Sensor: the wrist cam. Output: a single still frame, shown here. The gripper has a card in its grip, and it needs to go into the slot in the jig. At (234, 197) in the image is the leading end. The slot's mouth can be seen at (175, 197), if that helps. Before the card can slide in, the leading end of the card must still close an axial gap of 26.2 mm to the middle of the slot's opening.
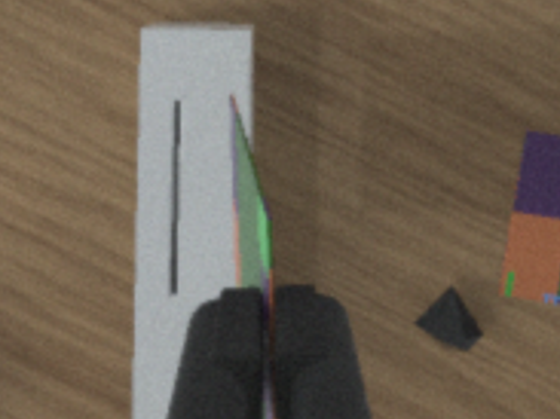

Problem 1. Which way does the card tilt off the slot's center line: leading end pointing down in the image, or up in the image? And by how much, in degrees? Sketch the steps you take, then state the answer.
Leading end at (234, 197)
50 mm back along its center line: (252, 283)
If it were straight, that would be at (222, 257)
The difference has a component of 27.1 px down in the image
At about 5.0 px/mm, that's 27.1 / 5.0 = 5.4 mm
Its back end leans asin(5.4 / 50) = 6° that way, so its leading end points up in the image
Answer: Up, 6°

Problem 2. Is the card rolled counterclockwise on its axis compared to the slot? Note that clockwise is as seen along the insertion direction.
Yes

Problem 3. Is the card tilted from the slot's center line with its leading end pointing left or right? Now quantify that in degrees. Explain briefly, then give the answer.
Leading end at (234, 197)
50 mm back along its center line: (252, 283)
If it were straight, that would be at (222, 257)
The difference has a component of 30.4 px right
At about 4.99 px/mm, that's 30.4 / 4.99 = 6.1 mm
Its back end leans asin(6.1 / 50) = 7° that way, so its leading end points left
Answer: Left, 7°

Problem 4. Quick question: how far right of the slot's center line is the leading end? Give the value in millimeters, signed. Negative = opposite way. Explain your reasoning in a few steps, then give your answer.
Leading end at (234, 197), slot at (175, 197)
Gap along the axis ≈ 26.2 mm
Pushed straight in, it lands at (239, 175)
Its miss has a component of 63.7 px right
Scale that way ≈ 3.53 px/mm
Offset = 63.7 / 3.53 = 18.0 mm
Answer: 18.0

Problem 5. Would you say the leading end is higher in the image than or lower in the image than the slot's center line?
Higher

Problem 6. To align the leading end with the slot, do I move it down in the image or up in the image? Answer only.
Down
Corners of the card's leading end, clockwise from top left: (229, 99), (233, 99), (239, 293), (235, 293)
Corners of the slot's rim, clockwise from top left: (174, 103), (180, 103), (176, 292), (170, 292)
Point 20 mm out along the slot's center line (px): (166, 216)
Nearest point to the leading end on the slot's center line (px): (163, 222)
